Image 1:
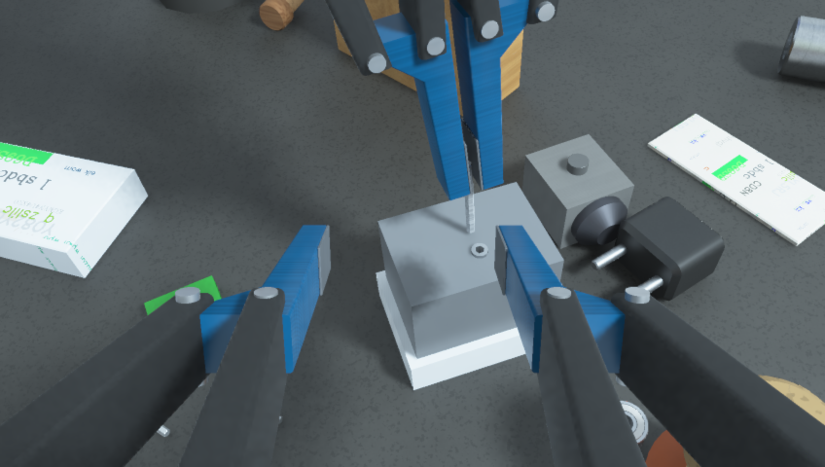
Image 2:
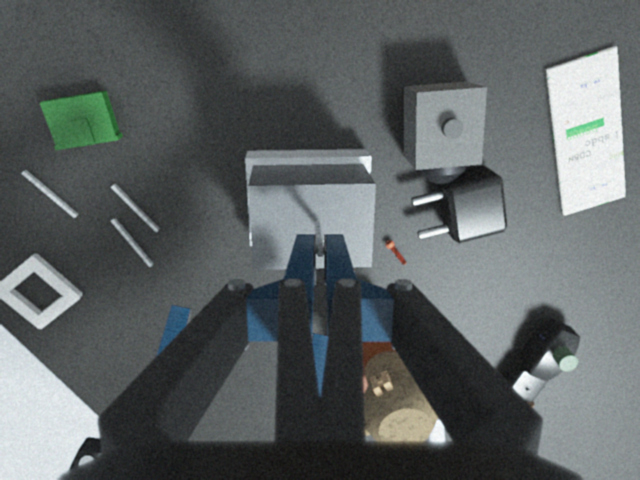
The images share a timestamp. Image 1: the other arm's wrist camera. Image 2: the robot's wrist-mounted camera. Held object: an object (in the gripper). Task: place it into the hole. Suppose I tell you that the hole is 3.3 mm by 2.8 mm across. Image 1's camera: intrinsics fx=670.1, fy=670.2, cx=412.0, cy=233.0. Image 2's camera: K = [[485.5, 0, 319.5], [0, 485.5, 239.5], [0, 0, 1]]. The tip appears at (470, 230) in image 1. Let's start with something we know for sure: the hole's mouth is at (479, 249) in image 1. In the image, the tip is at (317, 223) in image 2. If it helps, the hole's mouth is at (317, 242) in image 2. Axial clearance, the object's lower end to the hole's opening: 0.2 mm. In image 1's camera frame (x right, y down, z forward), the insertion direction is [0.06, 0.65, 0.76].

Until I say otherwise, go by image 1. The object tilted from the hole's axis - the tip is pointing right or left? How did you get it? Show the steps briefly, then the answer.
Tip at (470, 230)
10 mm back along its center line: (469, 210)
If it were straight, that would be at (471, 210)
The difference has a component of 1.2 px left
At about 3.05 px/mm, that's 1.2 / 3.05 = 0.4 mm
Its back end leans asin(0.4 / 10) = 2° that way, so its tip points right
=> right
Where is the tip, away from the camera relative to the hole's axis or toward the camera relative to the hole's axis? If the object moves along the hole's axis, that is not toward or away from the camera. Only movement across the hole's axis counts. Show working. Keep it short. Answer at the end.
Image 1: tip at (470, 230), hole at (479, 249)
Image 2: tip at (317, 223), hole at (317, 242)
Let g be the gap along the axis, d the offset away from image 1's camera, and s the offset to the right in image 1
s ≈ -3.1 mm
In image 1 it looks 6.4 mm out along the axis: 0.63 g + 0.78 d + 0.01 s = 6.4
In image 2 it looks -7.8 mm out along the axis: 0.41 g - 0.79 d + 0.46 s = -7.8
Solving: g = 0.1 mm, d = 8.1 mm
=> away
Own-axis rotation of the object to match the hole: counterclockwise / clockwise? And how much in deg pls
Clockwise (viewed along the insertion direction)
Hard to tell from this view: probably between 28° clockwise and 6° counterclockwise. A closer look or another angle would help.
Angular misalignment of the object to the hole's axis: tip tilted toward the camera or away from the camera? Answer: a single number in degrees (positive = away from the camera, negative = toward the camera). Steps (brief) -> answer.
If it were straight, the object would be seen about 40° from end-on
It's seen about 41° from end-on
Its back end leans 41 - 40 = 1° away from the camera, so its tip points toward the camera
=> -1
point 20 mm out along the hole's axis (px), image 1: (480, 208)
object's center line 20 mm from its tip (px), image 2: (319, 242)
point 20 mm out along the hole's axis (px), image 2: (320, 263)
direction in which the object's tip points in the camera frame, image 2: [-0.04, -0.38, 0.92]
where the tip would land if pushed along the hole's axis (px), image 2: (317, 223)
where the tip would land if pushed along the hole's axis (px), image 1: (470, 230)
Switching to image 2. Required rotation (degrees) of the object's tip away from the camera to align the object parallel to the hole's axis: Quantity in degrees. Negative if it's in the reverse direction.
-2
